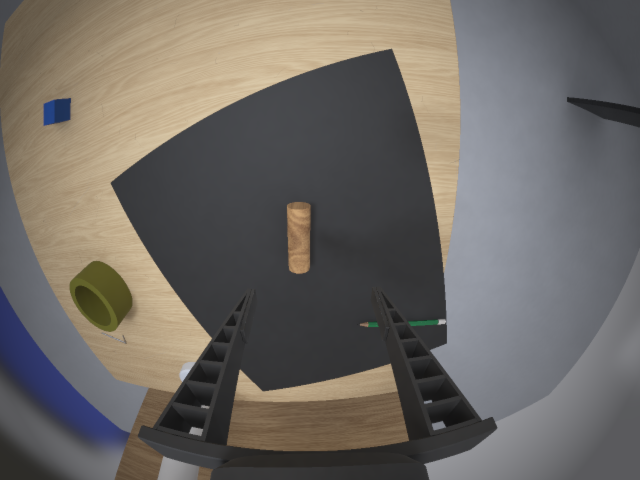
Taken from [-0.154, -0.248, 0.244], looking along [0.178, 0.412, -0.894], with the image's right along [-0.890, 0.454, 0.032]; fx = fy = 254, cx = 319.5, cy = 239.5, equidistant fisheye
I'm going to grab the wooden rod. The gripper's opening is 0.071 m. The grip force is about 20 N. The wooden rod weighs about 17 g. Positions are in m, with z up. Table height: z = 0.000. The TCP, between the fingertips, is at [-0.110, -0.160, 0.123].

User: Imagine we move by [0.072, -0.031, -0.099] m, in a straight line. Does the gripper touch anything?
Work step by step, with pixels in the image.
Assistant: Path of the gripper's tip: [313, 295] to [233, 234]
Height above the table: 0.123 m to 0.025 m
Nothing is in the way.
Answer: No

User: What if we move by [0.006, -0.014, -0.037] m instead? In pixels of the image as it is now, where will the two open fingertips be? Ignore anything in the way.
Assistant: [248, 252] and [346, 251]

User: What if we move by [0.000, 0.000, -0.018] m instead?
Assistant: [261, 278] and [366, 276]

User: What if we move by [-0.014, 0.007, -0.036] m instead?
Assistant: [285, 263] and [381, 261]

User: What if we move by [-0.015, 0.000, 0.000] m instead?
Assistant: [276, 286] and [393, 283]

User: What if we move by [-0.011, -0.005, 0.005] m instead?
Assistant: [265, 288] and [387, 285]

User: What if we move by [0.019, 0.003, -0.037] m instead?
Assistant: [247, 276] and [340, 275]

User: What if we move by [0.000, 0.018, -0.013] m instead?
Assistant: [274, 302] and [376, 299]

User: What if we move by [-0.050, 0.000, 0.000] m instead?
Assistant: [329, 263] and [443, 259]
